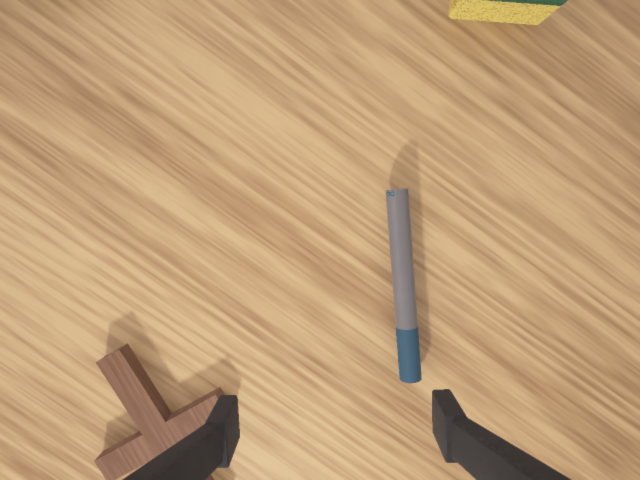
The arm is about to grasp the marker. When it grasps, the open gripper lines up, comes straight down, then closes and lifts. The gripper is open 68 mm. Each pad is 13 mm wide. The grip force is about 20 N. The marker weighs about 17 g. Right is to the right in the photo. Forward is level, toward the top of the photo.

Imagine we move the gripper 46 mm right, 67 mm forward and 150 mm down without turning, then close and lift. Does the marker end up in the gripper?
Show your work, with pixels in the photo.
Open fingertips: (349, 211) and (447, 207)
Their height above the table: 14 mm
Way in: clear.
The fingers overlap it by 2 mm from their tips.
They meet a corner or a slope.
That's too steep for friction to hold.
Answer: No

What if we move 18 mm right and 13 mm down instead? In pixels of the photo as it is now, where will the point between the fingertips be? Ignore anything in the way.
(381, 396)

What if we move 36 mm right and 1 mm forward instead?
(436, 411)
